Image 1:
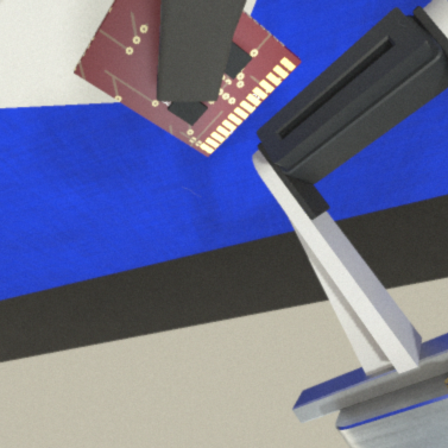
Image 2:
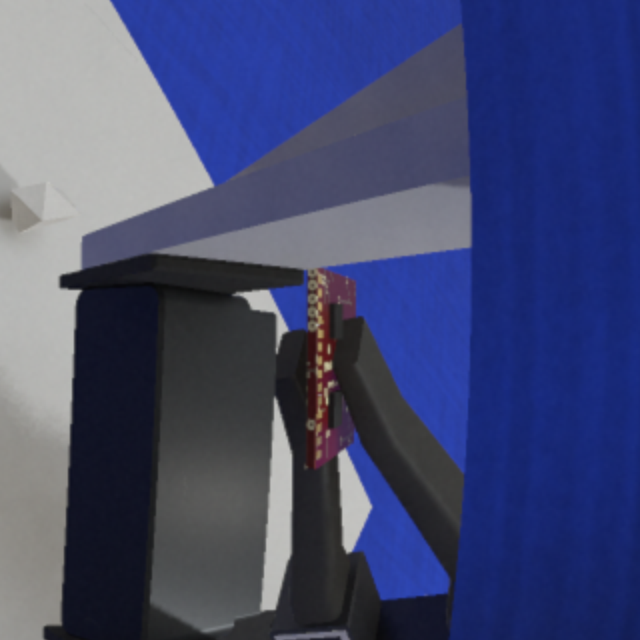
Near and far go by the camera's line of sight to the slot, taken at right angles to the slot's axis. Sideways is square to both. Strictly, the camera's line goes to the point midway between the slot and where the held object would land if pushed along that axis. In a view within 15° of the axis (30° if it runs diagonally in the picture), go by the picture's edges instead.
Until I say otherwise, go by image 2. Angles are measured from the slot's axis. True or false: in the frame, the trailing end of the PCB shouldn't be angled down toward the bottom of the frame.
False

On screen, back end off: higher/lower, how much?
Higher, 4.4°

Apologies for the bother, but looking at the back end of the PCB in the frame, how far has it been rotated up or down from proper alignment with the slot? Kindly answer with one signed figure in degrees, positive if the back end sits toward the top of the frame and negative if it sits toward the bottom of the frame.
+4.4°

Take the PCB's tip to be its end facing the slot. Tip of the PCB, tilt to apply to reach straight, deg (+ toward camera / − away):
-23.4°

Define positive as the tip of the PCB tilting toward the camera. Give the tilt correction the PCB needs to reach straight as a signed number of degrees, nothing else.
-23.4

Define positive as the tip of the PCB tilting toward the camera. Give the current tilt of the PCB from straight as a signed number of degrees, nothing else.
23.4

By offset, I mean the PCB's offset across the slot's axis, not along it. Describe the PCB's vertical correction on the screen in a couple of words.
Move it down

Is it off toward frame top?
Yes
